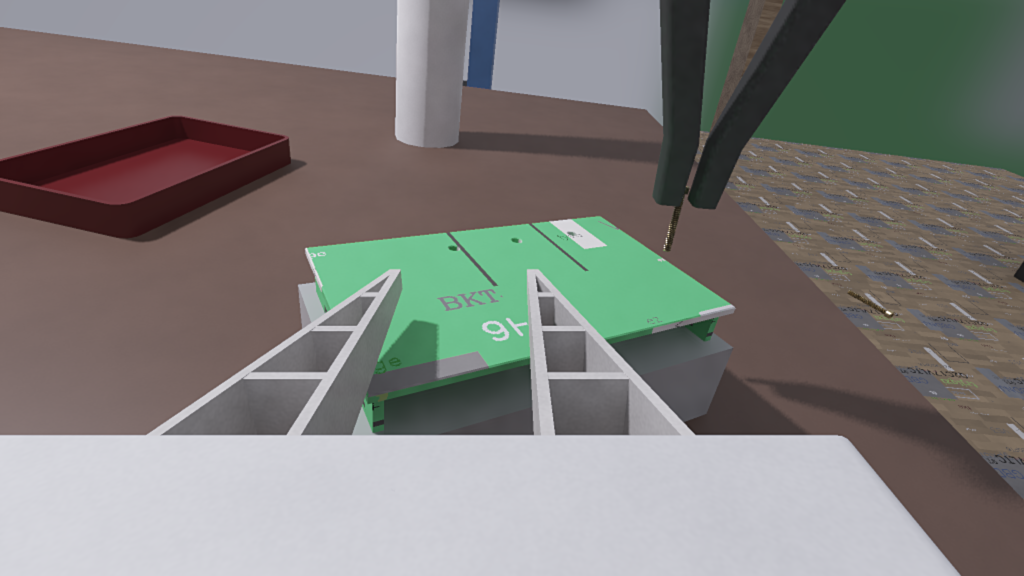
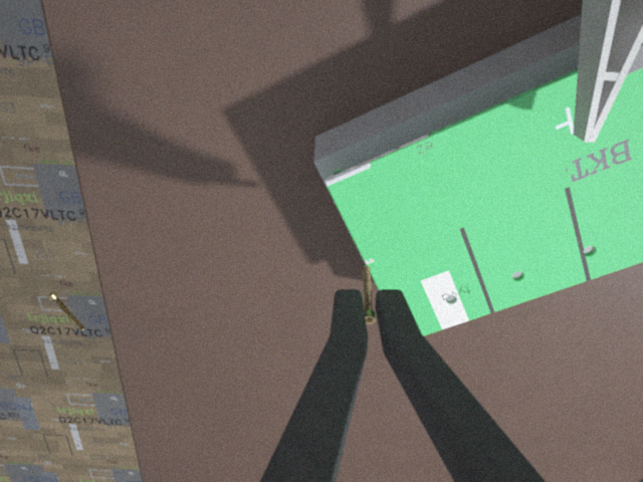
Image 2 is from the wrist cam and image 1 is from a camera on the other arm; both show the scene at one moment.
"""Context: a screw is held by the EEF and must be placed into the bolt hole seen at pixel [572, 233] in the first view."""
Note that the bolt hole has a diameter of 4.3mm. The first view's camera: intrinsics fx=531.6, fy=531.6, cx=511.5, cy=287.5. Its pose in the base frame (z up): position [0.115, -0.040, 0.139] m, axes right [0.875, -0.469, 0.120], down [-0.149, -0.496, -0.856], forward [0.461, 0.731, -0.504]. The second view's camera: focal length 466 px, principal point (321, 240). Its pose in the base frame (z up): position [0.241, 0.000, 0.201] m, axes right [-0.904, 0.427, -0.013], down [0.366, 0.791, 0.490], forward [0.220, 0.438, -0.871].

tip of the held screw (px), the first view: (666, 250)
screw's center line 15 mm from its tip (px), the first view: (676, 214)
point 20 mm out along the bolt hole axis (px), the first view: (581, 188)
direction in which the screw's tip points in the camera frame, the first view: [-0.14, 0.92, 0.37]
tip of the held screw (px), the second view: (366, 268)
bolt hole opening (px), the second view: (451, 300)
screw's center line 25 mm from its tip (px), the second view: (368, 317)
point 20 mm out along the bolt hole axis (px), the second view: (463, 333)
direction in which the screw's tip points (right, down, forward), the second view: [0.04, -0.62, 0.79]
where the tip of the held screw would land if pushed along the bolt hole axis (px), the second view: (365, 263)
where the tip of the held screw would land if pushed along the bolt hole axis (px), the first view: (664, 259)

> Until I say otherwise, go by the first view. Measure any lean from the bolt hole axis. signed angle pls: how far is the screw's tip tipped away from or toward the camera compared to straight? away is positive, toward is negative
-8.8°

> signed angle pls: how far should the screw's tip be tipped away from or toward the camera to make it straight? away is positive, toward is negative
+8.8°

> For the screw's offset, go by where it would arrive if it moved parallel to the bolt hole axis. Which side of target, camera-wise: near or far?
Near.

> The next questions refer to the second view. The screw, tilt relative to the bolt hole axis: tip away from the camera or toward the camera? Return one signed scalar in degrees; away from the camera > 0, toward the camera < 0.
-7.7

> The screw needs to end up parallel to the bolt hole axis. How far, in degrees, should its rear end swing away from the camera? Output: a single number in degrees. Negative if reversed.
-7.7

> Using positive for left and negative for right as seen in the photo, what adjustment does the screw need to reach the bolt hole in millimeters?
-28.2 mm

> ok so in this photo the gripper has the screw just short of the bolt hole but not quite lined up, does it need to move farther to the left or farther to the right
farther to the right
